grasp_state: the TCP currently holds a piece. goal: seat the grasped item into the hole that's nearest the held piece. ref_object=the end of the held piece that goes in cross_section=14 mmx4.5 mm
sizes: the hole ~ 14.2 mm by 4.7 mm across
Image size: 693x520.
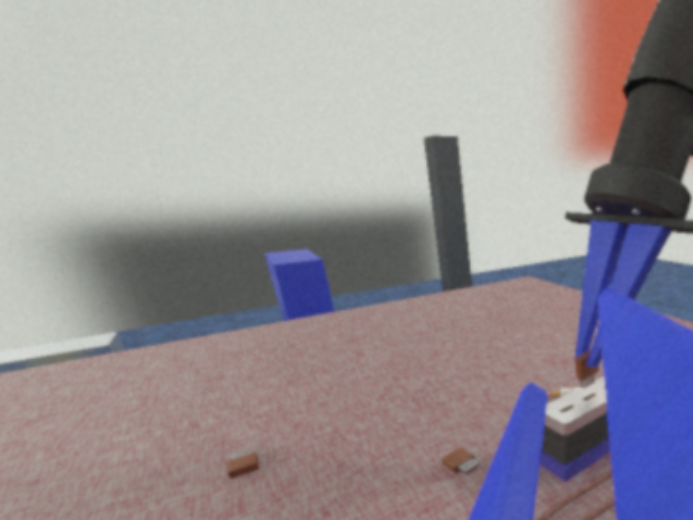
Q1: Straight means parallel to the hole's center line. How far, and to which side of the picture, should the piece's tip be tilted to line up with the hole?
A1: 5° to the left
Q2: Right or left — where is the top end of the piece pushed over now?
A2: It is pushed over to the left.
